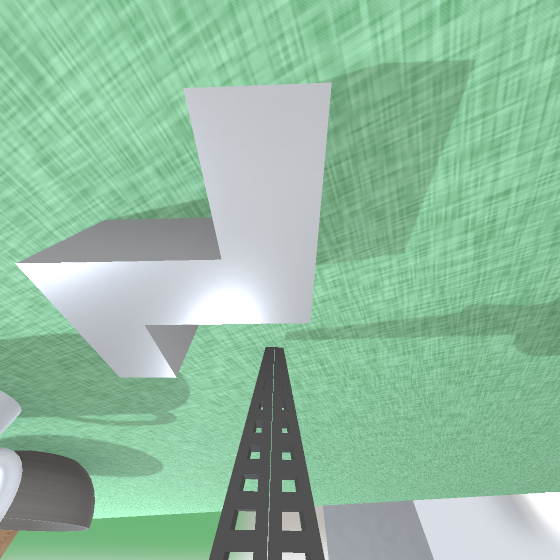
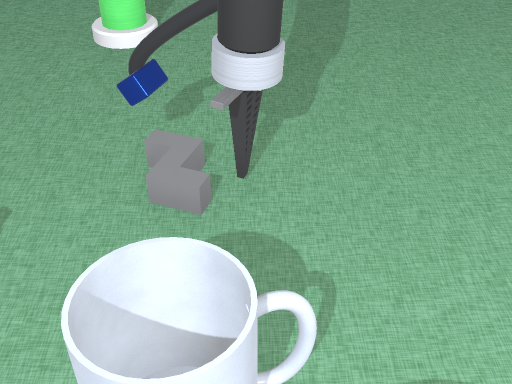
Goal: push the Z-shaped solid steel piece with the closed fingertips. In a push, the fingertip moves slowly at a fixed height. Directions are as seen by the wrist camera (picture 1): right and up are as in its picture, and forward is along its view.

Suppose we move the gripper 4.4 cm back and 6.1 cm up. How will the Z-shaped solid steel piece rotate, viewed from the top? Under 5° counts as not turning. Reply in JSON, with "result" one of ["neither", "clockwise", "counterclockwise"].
{"result": "counterclockwise"}

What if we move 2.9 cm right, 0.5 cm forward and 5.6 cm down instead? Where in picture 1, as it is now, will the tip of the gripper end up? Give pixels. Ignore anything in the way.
[329, 454]

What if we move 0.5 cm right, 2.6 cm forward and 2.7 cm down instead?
[282, 378]
